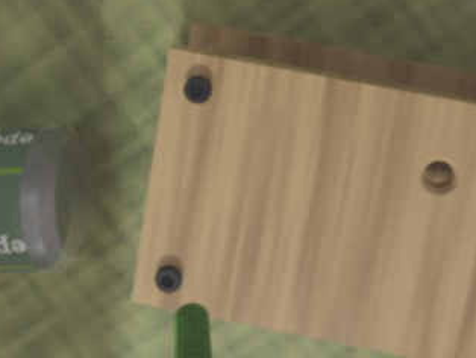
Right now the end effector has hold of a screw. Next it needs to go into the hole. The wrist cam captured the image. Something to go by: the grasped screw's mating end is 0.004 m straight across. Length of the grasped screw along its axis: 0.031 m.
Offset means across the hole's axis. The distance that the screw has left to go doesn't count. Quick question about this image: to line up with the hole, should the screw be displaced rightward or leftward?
It should be displaced rightward.

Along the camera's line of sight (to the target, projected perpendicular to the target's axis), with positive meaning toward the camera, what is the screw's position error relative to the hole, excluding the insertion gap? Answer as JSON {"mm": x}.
{"mm": -2.7}

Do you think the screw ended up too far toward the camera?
No

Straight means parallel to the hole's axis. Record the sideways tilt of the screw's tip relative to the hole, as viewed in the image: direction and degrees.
Left, 11°

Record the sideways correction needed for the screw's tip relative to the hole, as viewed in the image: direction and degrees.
Right, 11°

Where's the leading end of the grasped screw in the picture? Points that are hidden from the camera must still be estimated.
(191, 317)

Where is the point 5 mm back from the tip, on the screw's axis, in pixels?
(192, 342)

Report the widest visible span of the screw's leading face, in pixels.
35 px

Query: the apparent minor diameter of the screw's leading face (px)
31 px

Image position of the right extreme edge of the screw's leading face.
(208, 316)

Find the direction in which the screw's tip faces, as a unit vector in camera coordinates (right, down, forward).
[-0.12, -0.15, 0.98]

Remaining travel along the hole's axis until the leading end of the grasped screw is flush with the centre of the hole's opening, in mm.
38.3 mm

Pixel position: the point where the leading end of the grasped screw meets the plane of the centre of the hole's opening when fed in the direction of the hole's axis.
(233, 186)
